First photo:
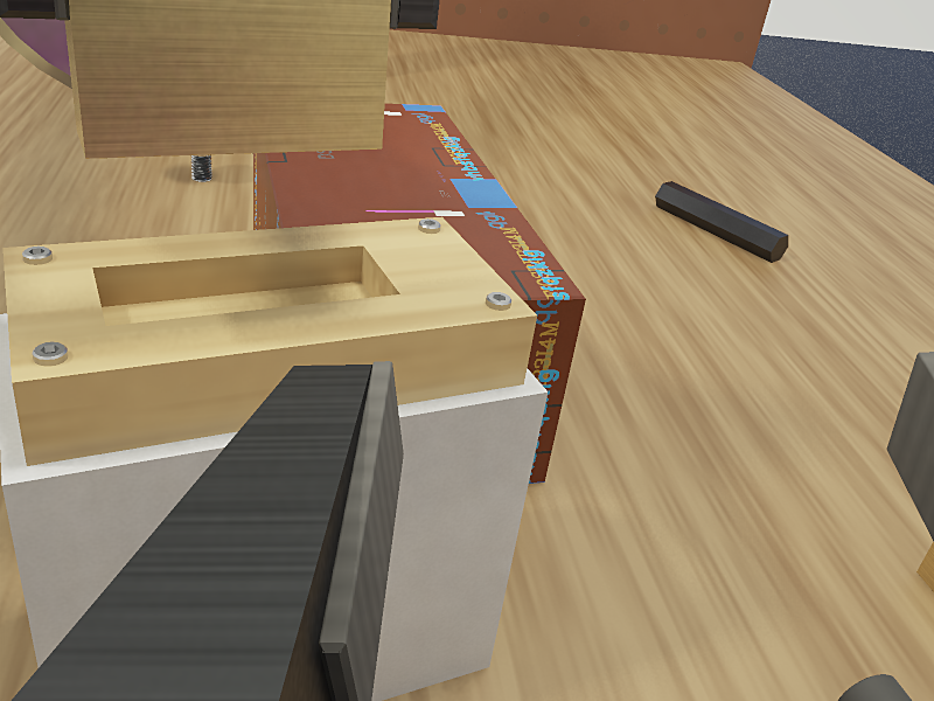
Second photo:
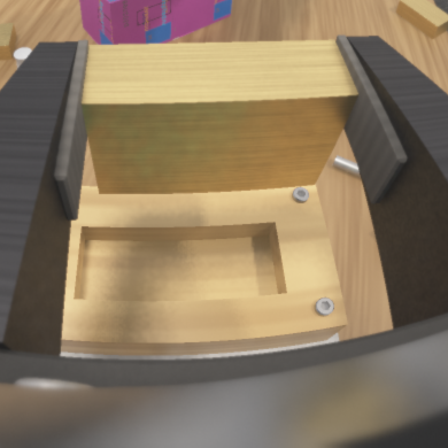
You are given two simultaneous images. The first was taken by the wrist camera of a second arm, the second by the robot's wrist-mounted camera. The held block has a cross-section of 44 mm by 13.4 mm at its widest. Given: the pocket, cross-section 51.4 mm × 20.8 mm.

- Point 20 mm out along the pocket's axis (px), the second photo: (185, 226)
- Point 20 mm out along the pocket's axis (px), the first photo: (248, 178)
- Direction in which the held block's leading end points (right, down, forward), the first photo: [-0.11, 0.87, 0.48]
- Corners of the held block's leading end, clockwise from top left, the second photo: (103, 140), (301, 134), (314, 185), (99, 194)
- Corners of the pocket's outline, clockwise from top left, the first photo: (92, 267), (363, 245), (400, 294), (105, 326)
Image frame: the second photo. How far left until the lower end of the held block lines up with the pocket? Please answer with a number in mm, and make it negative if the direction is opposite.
2.7
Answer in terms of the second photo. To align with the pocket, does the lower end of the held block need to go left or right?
Left
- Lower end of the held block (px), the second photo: (207, 164)
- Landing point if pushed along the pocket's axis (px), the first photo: (236, 307)
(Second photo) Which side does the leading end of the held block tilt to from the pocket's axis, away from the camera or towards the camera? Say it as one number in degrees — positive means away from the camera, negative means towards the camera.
3
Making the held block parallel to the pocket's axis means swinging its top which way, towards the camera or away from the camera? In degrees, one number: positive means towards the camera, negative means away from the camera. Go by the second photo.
-3
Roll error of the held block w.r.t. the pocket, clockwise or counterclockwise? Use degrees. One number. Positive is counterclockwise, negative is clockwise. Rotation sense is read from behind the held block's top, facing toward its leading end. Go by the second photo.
0
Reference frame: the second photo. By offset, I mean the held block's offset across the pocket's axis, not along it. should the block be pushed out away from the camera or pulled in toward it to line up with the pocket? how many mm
pulled in toward the camera, 9.7 mm
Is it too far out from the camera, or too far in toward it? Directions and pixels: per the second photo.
Too far out from the camera, 9.7 mm.
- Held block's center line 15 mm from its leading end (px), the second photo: (214, 120)
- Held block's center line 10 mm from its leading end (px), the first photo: (232, 74)
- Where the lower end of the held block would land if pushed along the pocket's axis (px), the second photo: (196, 231)
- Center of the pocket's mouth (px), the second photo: (180, 262)
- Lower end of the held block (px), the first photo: (234, 140)
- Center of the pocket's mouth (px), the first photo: (249, 281)
